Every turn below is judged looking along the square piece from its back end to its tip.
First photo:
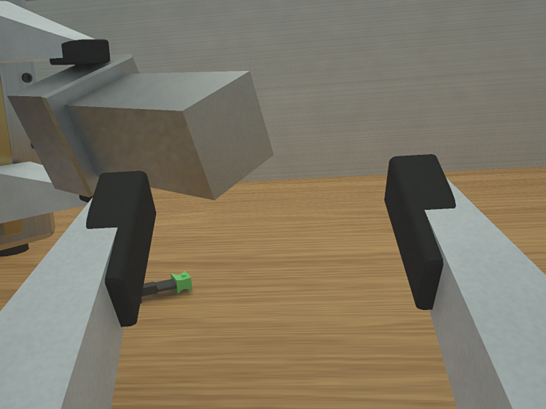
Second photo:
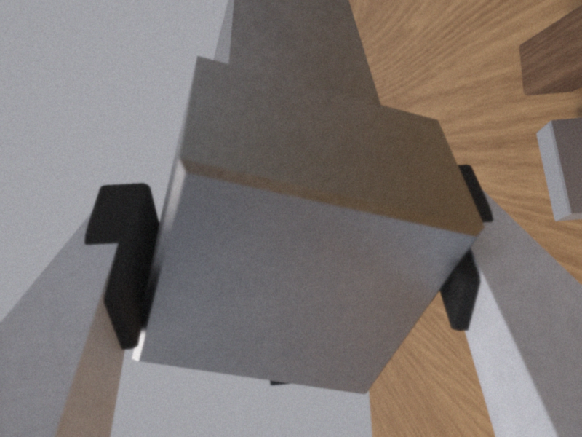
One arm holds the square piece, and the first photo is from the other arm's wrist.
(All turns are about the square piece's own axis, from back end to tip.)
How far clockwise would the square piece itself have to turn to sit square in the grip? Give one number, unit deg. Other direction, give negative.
-19.9
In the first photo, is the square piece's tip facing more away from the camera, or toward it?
toward
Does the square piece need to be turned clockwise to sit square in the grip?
no
